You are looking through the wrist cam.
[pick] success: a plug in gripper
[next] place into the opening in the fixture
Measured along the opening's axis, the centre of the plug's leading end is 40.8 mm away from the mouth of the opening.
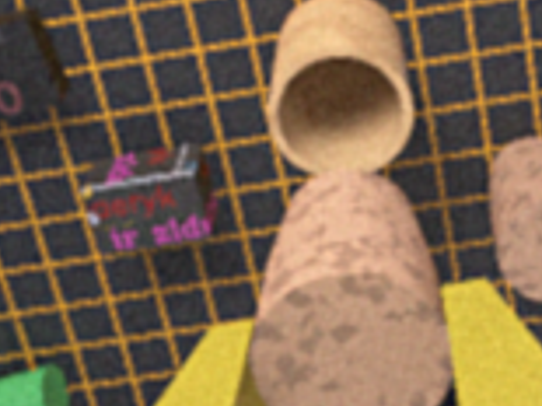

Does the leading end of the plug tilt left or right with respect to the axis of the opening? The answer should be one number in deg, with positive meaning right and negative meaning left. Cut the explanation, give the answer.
0
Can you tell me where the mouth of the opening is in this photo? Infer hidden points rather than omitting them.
x=340, y=114
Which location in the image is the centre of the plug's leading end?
x=349, y=226
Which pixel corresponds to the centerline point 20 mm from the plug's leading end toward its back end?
x=351, y=304
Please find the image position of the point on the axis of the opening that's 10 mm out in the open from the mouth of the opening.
x=340, y=136
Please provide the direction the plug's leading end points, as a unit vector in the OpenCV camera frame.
[0.01, -0.31, 0.95]
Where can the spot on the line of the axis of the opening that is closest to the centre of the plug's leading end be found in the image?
x=340, y=224
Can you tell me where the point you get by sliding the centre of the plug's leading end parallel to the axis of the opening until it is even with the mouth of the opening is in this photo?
x=347, y=115
